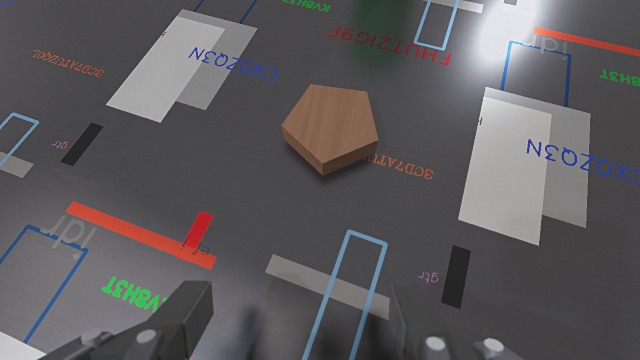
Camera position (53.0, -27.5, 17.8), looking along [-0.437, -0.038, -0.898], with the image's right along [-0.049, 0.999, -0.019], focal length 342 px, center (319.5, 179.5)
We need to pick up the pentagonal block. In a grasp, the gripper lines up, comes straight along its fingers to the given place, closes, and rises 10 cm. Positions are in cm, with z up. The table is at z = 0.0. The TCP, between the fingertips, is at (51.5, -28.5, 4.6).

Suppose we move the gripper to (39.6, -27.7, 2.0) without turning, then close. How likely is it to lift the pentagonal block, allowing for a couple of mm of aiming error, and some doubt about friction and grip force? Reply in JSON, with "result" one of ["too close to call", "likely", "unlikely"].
{"result": "too close to call"}

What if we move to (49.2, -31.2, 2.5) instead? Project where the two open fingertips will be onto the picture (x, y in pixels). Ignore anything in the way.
(179, 247) and (321, 250)

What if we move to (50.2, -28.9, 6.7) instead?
(191, 247) and (387, 251)
